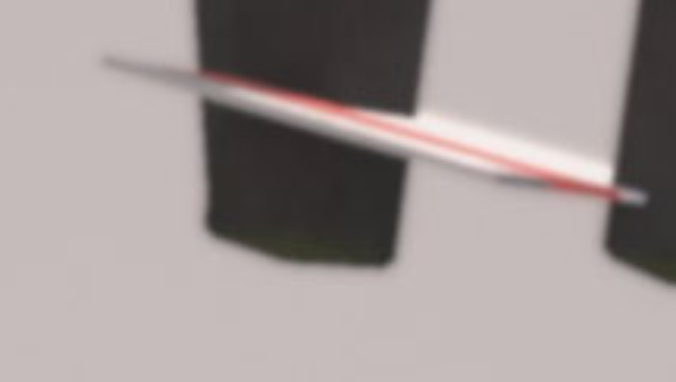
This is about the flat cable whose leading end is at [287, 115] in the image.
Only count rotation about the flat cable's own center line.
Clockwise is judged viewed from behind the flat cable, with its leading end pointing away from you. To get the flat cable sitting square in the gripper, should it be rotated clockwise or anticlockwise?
Clockwise
